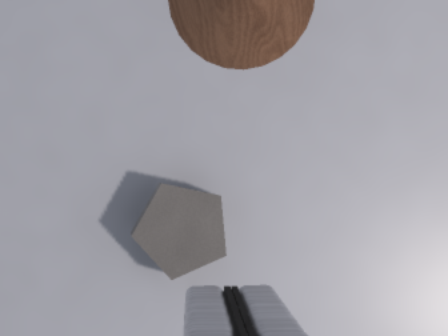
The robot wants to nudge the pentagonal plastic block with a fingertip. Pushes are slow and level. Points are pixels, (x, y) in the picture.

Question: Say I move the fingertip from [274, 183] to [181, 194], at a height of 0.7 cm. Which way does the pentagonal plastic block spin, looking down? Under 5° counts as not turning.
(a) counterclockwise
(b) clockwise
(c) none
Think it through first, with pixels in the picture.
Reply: In the picture, it goes mostly left.
The center of mass is at [180, 228].
The push's line passes above the center of mass.
Pushing left, above the center of mass, turns it counterclockwise.
Answer: a
